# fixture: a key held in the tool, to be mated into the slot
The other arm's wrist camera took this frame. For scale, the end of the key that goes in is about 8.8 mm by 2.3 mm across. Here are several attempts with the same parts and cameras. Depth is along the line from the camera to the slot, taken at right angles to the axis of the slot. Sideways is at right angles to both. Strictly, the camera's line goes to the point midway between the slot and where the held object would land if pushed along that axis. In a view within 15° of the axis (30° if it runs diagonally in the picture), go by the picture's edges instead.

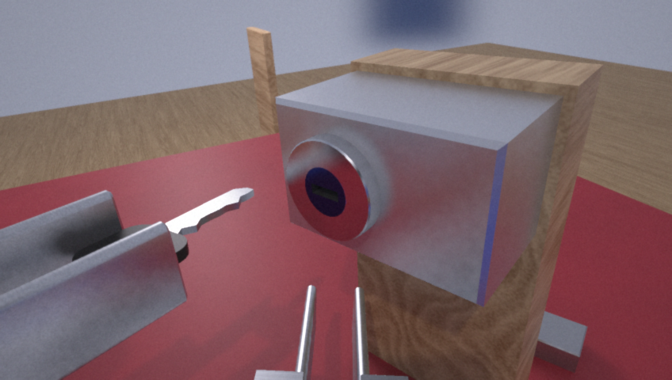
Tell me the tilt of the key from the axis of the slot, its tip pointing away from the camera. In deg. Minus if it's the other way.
10
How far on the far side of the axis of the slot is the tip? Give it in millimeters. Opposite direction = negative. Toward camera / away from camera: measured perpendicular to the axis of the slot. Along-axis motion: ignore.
30.5
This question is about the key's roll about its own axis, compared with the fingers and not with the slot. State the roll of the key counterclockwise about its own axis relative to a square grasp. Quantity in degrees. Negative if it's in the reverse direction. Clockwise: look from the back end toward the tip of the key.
0
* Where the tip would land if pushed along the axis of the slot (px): (254, 189)

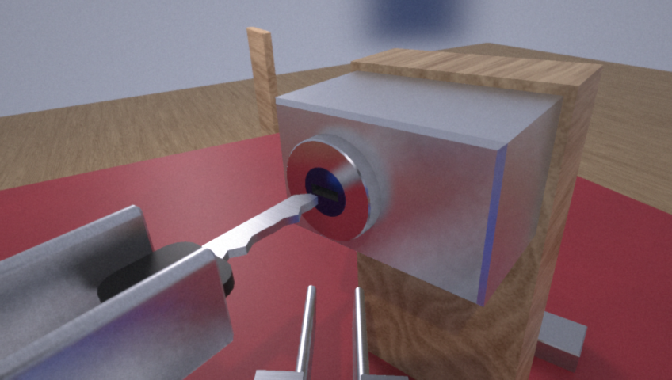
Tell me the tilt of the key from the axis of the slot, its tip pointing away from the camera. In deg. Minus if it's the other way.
0
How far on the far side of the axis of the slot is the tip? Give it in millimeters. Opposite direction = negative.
0.0
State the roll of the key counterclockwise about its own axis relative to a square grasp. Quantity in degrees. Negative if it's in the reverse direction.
0
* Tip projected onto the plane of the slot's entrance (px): (324, 192)

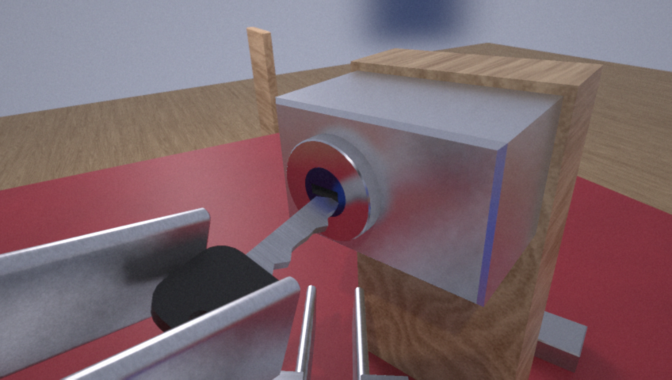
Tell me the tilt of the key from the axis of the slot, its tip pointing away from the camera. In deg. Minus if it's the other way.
9
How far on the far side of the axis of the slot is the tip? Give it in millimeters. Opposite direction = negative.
-1.3
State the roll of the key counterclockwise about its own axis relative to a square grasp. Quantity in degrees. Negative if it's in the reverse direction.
-16
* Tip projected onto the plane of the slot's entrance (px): (334, 202)

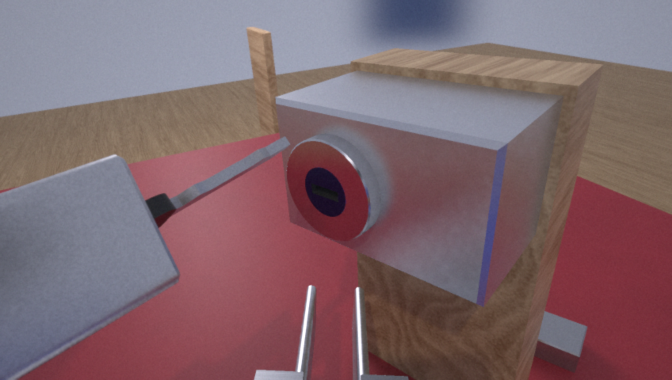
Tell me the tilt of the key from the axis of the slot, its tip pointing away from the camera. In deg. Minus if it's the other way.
-3
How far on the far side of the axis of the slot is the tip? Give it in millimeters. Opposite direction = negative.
-9.3
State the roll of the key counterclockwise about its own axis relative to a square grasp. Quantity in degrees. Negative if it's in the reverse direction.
15
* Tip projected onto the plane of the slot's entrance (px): (318, 128)

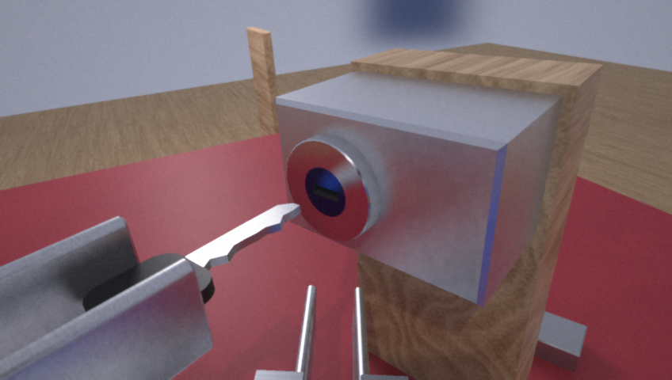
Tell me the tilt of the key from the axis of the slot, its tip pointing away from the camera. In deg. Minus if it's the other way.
0
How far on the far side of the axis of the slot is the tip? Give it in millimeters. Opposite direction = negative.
6.0
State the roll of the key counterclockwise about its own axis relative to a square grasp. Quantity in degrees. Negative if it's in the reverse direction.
4
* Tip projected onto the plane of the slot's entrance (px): (312, 198)

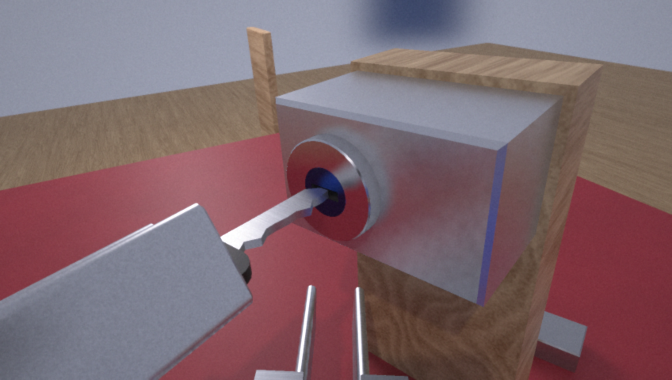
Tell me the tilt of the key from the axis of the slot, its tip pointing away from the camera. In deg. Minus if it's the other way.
0
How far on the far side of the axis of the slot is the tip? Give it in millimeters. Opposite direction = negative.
-0.1
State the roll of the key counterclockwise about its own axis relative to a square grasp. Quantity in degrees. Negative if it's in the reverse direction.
-29
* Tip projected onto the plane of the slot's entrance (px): (324, 192)

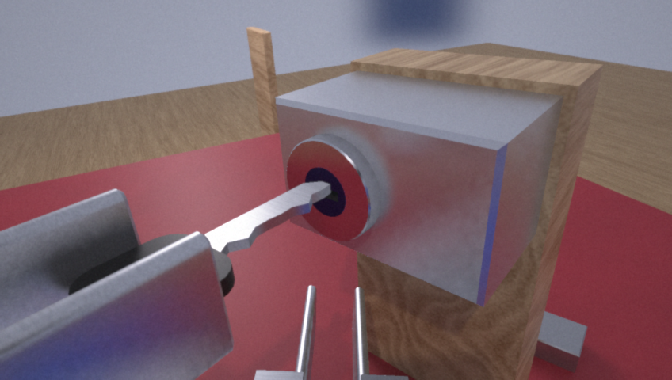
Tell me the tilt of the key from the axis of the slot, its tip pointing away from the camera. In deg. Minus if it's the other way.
0
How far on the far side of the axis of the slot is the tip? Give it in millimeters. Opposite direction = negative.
-13.4
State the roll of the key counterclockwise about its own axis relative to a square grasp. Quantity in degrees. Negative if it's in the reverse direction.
0
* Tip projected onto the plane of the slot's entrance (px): (352, 171)

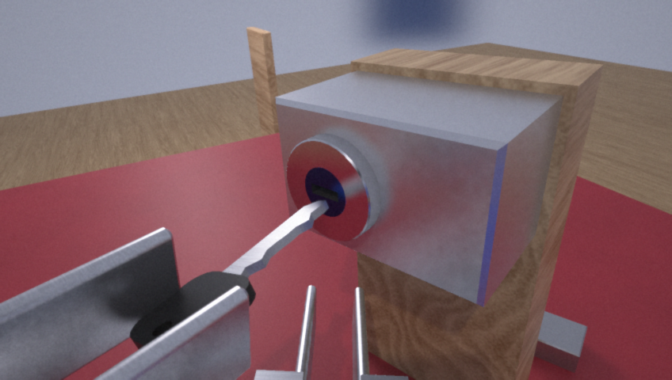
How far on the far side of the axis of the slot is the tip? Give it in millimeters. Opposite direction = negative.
-0.8
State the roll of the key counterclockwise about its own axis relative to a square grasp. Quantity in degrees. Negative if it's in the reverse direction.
28
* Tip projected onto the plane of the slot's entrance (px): (331, 199)
